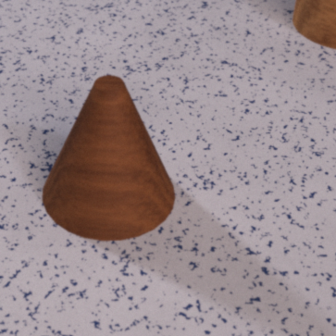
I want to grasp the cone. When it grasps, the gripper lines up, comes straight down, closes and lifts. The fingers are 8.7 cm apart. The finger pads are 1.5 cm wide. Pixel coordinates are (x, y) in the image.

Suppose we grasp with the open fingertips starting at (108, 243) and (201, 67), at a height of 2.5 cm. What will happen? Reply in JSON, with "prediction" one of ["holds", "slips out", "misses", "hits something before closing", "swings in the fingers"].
{"prediction": "slips out"}
